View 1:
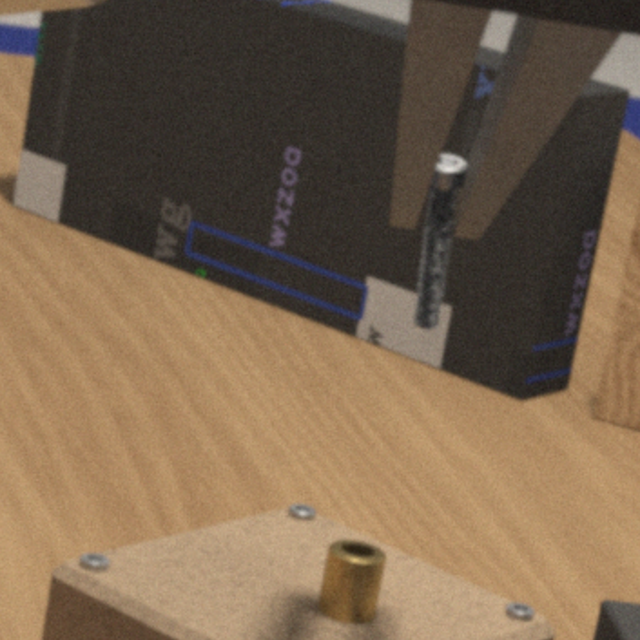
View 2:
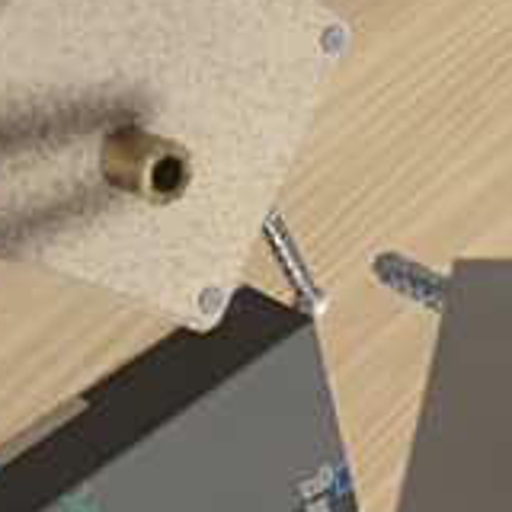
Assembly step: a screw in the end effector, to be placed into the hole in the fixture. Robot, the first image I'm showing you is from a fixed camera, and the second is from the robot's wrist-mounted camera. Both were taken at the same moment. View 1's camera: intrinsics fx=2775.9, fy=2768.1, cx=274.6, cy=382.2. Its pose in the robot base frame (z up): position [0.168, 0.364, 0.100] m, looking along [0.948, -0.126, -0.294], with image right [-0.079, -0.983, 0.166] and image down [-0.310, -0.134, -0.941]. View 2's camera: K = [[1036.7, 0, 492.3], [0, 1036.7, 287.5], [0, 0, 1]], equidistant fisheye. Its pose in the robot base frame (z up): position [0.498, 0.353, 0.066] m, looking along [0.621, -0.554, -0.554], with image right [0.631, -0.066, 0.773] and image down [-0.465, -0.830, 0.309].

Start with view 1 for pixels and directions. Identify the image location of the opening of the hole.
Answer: (357, 549)

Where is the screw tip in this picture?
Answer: (425, 324)

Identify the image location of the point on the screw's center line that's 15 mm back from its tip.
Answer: (437, 233)

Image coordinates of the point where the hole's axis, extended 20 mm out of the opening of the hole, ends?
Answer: (381, 427)

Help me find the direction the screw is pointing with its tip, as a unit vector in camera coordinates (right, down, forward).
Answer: [-0.09, 0.89, 0.44]

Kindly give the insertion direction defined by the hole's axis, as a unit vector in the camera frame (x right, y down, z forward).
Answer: [-0.17, 0.94, 0.29]

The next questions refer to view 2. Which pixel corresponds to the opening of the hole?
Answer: (167, 174)

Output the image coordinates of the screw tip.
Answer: (384, 265)

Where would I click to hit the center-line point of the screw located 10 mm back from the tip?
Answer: (438, 292)

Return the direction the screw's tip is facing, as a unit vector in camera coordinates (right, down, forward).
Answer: [-0.66, -0.30, 0.69]

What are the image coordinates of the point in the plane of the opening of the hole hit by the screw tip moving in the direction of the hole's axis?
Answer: (202, 189)

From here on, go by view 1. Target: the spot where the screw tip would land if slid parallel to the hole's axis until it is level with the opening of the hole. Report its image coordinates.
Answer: (384, 542)

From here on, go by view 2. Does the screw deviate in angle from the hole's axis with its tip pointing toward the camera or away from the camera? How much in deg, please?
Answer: away, 10°

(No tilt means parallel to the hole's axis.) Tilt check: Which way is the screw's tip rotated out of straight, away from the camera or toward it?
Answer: The tip is rotated 10° away from the camera.

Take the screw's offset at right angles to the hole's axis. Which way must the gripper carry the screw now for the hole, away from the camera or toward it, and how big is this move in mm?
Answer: Toward the camera, 6.7 mm.

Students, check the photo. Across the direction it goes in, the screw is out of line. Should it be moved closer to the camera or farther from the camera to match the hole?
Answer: Closer

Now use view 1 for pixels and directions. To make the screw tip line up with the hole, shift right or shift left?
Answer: left
